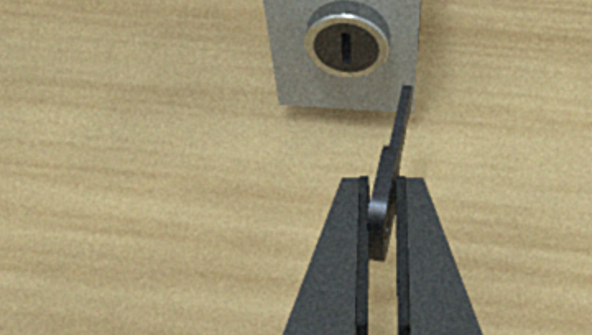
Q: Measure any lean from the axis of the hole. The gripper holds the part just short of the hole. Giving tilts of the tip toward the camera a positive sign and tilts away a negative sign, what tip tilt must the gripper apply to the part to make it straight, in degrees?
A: -1.8°
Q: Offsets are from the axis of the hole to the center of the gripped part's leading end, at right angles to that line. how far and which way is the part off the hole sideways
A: 14.5 mm right
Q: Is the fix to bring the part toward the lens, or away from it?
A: Away from the lens, 1.6 mm.
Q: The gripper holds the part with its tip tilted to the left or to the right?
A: The tip is tilted to the right.
